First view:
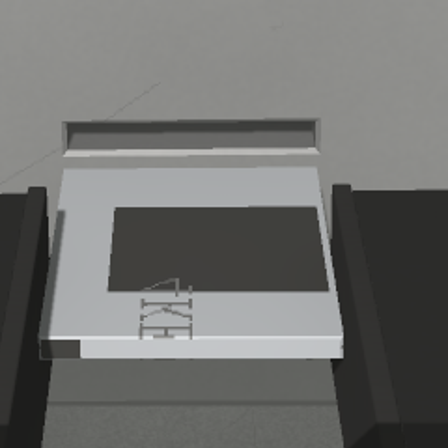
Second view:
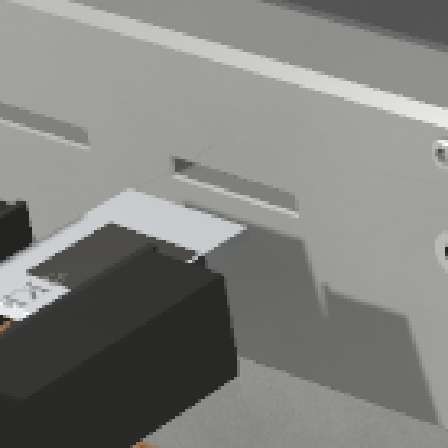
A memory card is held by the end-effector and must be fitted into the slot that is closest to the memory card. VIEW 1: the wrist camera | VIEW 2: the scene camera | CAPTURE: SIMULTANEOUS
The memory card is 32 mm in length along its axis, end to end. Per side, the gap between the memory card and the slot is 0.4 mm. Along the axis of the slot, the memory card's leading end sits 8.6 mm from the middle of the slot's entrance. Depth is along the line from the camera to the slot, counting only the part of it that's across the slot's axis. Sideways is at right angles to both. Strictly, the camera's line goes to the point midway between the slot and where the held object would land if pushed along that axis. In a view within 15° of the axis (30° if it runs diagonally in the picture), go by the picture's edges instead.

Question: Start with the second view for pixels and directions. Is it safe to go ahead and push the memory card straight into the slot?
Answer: Yes. It's lined up and straight, so slide it straight in.
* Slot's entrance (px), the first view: x=190, y=137
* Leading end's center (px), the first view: x=189, y=177
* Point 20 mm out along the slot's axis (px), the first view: x=191, y=227
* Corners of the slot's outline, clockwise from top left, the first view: x=66, y=125, x=316, y=122, x=315, y=149, x=67, y=152
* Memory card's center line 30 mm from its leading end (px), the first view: x=190, y=335
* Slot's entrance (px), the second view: x=232, y=185
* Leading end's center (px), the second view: x=189, y=213
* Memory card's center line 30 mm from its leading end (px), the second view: x=29, y=308
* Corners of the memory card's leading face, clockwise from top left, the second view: x=129, y=187, x=248, y=226, x=250, y=239, x=132, y=200
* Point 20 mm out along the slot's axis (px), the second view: x=131, y=246
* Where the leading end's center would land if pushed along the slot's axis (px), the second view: x=232, y=187
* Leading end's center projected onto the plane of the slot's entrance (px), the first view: x=189, y=140
